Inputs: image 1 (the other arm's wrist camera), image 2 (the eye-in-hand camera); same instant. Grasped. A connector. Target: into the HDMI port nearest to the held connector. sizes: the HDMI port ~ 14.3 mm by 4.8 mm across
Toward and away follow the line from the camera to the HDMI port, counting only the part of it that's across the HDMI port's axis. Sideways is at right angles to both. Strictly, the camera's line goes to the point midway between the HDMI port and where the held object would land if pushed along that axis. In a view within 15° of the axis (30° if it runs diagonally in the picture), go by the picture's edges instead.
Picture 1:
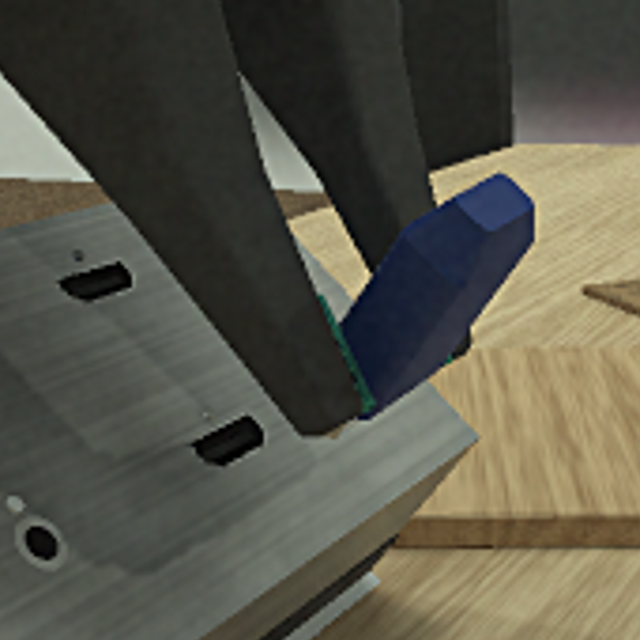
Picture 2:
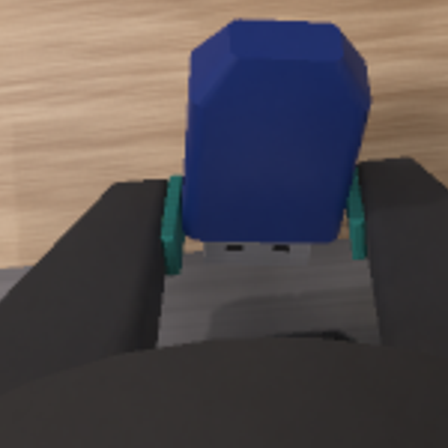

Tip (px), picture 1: [344, 412]
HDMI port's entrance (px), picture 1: [231, 442]
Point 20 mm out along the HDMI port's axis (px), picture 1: [313, 337]
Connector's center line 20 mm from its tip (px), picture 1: [416, 312]
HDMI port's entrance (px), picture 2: [303, 349]
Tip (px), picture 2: [254, 252]
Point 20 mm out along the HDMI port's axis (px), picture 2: [294, 268]
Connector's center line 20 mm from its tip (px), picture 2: [268, 158]
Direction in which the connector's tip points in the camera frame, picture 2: [-0.11, 0.69, 0.72]
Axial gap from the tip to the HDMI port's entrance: 12.7 mm
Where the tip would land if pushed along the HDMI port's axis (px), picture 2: [262, 302]
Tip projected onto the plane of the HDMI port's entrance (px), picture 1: [292, 476]

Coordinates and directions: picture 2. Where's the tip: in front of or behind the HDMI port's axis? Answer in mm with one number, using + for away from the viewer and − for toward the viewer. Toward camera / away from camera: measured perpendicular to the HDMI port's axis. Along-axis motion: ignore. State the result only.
+8.5

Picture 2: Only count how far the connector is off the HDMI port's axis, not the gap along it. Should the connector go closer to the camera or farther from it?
Closer

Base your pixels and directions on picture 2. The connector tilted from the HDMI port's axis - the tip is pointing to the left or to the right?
Left

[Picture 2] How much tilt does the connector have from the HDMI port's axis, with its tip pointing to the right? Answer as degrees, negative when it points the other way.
-10

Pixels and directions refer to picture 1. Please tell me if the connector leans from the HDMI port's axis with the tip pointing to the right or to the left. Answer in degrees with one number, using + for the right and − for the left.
+3

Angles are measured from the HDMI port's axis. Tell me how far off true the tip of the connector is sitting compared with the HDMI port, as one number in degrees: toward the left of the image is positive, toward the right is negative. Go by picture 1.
-3°
